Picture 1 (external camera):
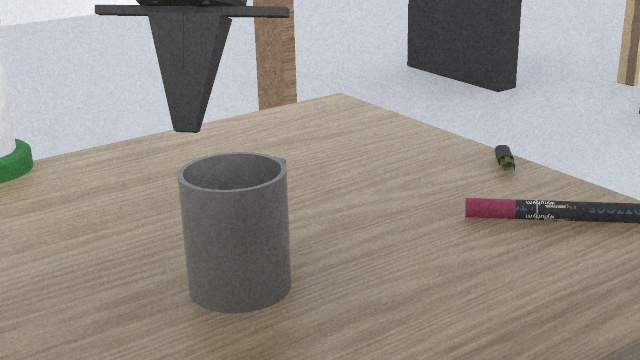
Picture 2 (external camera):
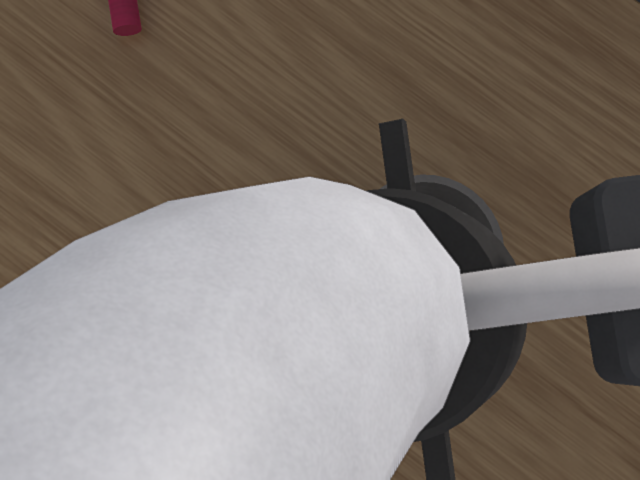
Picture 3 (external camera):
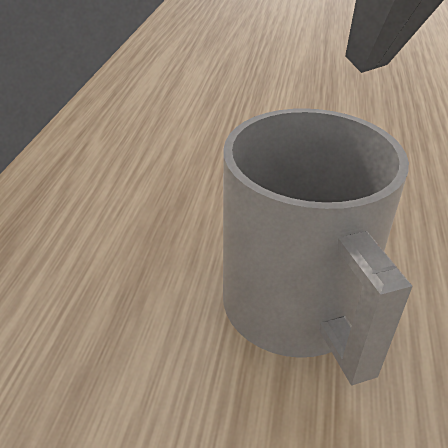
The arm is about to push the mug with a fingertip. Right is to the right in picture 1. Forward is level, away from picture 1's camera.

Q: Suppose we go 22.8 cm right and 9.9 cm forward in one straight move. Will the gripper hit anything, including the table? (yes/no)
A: no
